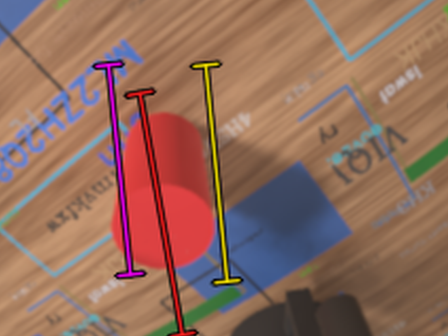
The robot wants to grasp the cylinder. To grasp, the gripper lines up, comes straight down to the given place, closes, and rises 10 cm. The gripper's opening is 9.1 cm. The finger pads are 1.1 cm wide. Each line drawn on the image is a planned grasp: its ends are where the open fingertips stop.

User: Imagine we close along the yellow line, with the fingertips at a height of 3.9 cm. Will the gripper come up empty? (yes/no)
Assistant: yes
